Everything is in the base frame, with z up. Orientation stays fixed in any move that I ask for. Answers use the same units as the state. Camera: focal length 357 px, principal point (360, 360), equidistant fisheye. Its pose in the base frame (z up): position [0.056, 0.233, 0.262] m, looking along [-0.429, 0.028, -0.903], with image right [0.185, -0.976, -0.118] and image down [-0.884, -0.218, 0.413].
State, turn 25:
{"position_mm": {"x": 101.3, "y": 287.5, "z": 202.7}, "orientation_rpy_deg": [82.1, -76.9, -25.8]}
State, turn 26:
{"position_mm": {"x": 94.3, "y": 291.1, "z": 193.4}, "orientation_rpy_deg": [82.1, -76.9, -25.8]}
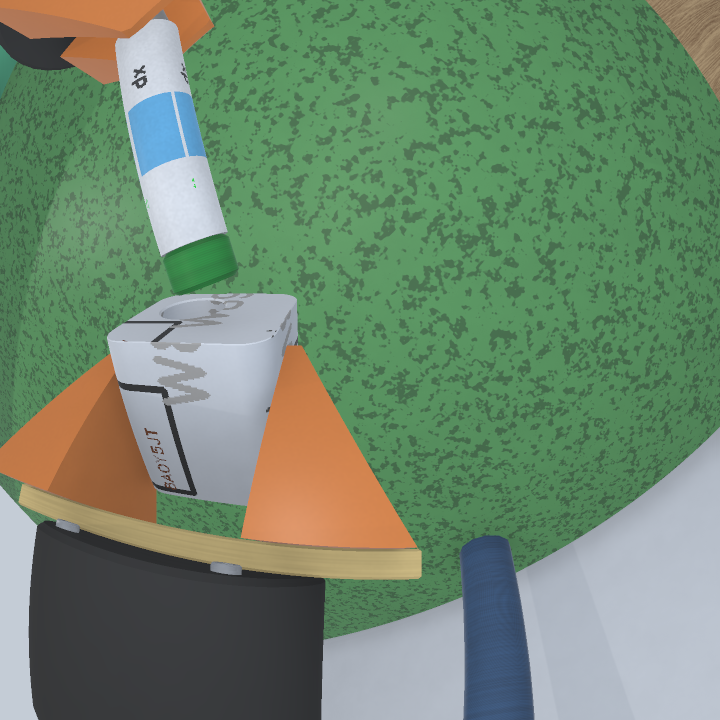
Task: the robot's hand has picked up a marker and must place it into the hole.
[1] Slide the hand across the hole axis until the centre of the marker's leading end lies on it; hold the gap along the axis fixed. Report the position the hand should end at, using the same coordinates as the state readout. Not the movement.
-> {"x": 92.8, "y": 301.3, "z": 184.7}
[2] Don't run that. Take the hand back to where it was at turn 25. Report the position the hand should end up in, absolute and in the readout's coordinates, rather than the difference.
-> {"x": 101.3, "y": 287.5, "z": 202.7}
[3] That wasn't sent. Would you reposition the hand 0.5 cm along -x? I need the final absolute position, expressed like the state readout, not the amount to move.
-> {"x": 89.3, "y": 291.1, "z": 193.4}
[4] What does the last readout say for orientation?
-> [82.1, -76.9, -25.8]
